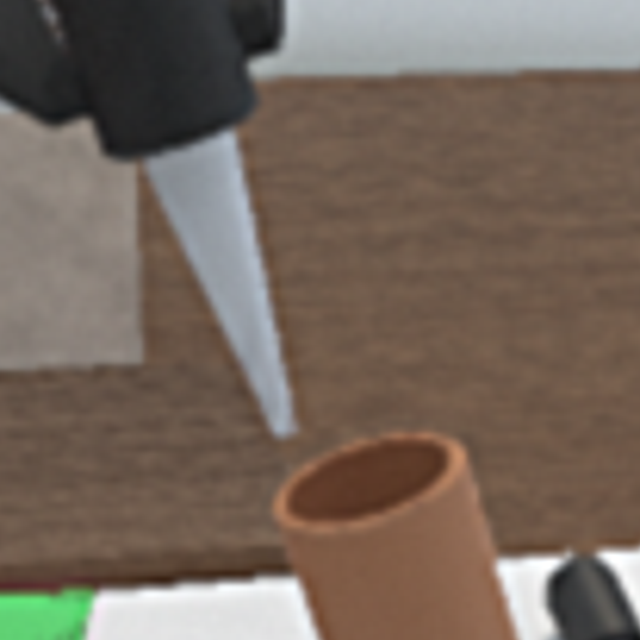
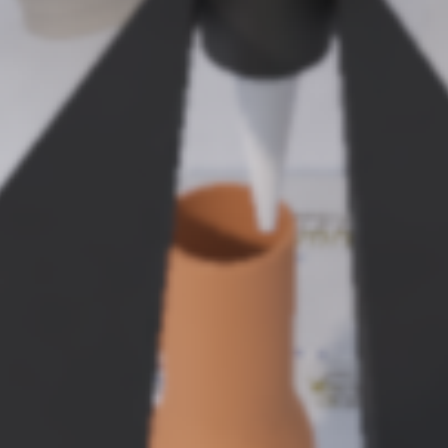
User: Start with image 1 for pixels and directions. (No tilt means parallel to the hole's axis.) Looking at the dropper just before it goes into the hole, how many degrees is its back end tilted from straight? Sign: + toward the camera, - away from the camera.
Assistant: -6.4°
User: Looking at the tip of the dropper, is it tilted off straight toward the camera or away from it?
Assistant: Toward
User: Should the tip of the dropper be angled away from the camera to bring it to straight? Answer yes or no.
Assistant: yes
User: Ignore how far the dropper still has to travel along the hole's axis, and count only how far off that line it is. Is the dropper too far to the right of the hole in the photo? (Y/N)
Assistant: N
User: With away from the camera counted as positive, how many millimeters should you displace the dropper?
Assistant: -6.0 mm
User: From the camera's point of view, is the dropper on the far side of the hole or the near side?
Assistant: The far side
